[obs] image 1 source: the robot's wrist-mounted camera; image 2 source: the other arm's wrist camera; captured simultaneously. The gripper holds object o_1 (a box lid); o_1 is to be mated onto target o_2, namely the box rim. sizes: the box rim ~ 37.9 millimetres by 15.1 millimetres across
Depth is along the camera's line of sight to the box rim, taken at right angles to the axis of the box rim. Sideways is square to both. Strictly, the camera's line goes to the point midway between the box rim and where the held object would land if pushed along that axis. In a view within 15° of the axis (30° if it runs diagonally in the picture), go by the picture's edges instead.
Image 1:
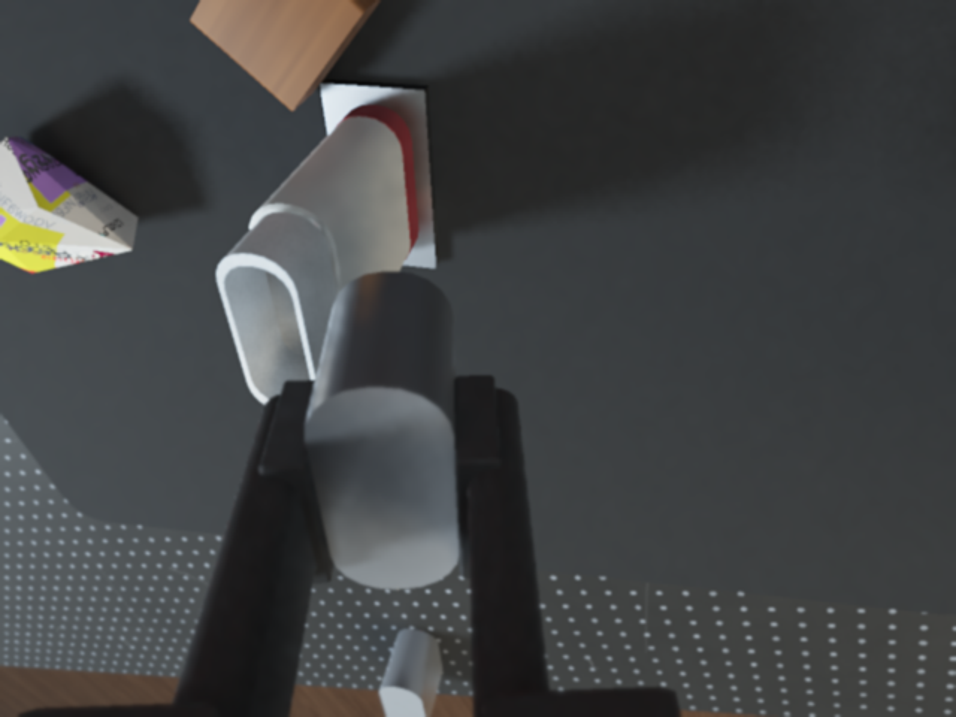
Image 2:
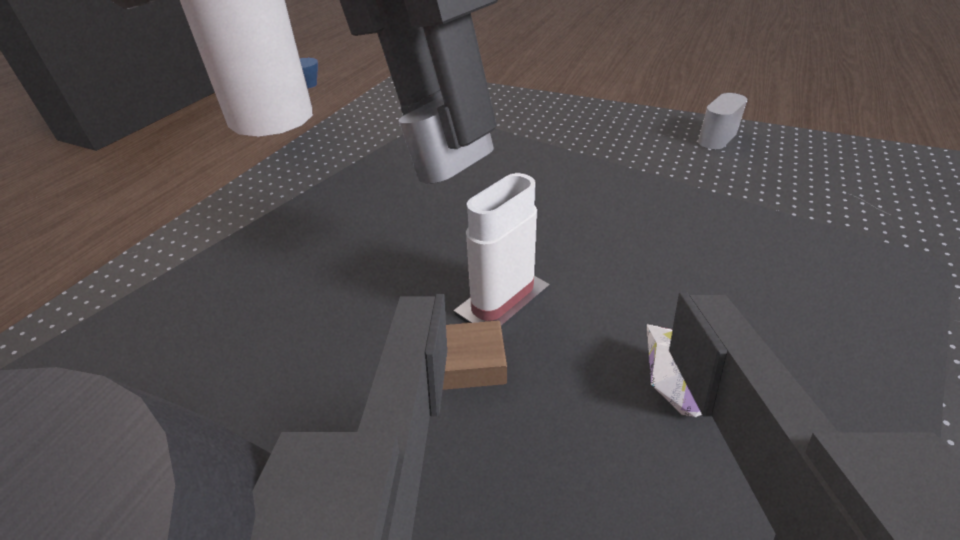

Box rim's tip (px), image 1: (270, 341)
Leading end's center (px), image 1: (399, 375)
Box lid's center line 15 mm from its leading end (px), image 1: (393, 436)
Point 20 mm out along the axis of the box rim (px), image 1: (218, 415)
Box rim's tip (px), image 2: (501, 192)
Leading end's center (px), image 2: (456, 163)
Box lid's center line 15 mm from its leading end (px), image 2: (448, 133)
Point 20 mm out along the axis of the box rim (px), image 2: (501, 152)
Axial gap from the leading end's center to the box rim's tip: 6 mm
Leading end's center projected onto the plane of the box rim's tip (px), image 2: (457, 173)
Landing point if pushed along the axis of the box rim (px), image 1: (408, 355)
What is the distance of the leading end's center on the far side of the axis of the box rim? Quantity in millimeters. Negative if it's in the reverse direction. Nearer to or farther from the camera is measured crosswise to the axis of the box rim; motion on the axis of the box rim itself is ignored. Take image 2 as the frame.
18
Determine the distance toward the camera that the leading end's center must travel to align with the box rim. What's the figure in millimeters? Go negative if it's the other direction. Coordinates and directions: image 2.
18
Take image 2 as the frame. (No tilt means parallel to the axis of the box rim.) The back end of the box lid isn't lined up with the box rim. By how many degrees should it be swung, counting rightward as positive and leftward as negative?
+12°
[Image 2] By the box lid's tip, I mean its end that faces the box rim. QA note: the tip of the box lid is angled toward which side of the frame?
Right
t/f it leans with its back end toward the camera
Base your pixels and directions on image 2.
false
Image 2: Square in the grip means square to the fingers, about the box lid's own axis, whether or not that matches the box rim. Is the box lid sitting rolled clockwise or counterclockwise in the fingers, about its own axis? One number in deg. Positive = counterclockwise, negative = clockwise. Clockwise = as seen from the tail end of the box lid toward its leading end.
0
